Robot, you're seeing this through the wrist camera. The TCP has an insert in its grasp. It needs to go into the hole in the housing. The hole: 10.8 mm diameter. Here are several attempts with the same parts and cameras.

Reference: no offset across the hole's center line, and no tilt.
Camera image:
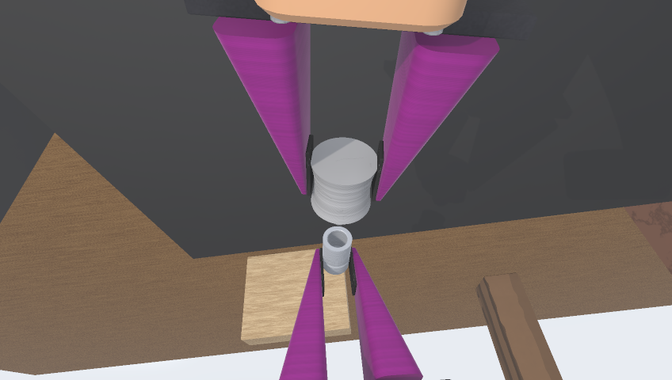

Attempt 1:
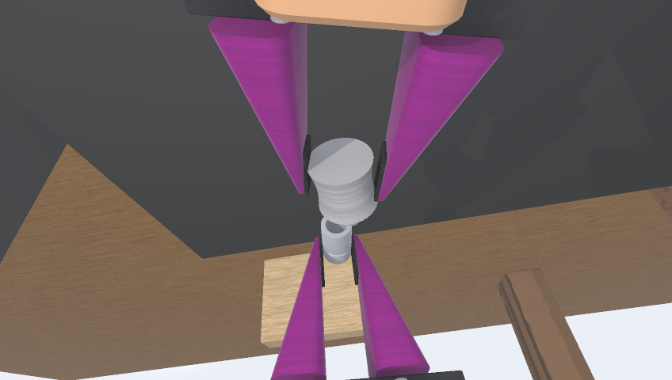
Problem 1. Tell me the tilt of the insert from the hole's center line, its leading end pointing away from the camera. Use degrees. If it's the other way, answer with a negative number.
-0.5
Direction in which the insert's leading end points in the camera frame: [0.16, 0.66, 0.74]
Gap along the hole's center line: 3 mm
